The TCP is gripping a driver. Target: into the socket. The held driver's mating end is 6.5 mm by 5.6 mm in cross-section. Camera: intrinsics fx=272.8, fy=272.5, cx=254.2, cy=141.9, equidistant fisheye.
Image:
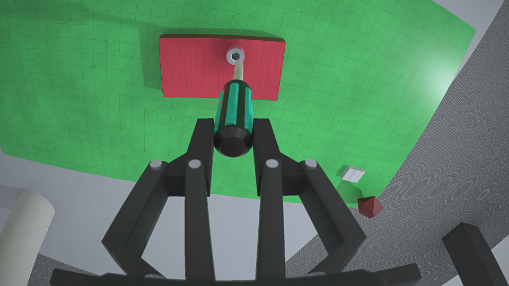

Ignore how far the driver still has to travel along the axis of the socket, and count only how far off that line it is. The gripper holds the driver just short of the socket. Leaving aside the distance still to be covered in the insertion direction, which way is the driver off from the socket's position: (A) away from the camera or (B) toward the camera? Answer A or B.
A

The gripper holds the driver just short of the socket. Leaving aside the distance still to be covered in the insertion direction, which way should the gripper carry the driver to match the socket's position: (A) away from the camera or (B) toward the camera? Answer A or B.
B

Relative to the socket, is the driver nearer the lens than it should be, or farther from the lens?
Farther

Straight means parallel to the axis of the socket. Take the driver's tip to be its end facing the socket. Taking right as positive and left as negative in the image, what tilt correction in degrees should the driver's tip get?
-3°

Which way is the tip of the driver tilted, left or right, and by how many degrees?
Right, 3 degrees

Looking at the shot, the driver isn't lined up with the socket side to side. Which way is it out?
Right

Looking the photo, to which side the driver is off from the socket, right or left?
Right

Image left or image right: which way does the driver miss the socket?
Image right
